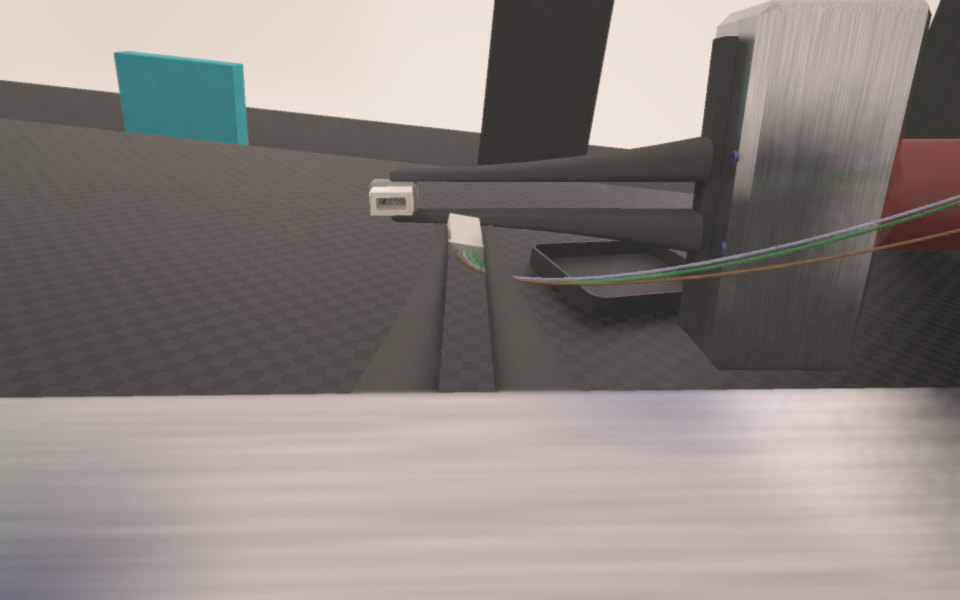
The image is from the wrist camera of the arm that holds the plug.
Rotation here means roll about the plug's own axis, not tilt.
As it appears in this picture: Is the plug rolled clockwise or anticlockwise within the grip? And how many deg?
11 degrees clockwise
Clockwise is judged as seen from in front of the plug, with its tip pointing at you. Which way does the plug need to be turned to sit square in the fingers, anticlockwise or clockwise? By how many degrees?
11 degrees clockwise
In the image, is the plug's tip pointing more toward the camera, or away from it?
away
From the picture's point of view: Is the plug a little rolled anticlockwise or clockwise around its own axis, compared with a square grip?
clockwise
